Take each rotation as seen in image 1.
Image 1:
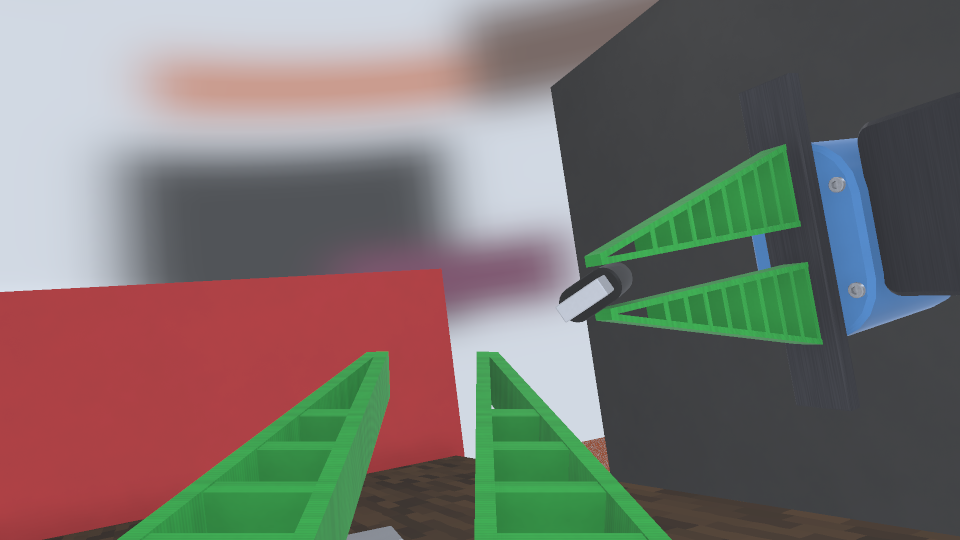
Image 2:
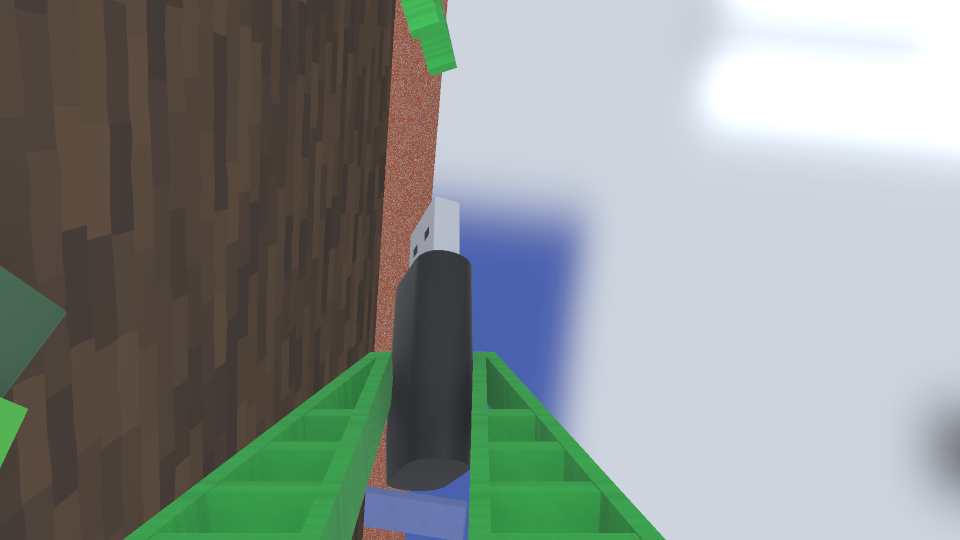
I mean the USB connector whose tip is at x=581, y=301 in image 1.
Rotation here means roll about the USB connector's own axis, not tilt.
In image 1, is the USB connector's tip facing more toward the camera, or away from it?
toward
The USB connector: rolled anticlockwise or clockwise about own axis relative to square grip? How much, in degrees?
anticlockwise, 25 degrees
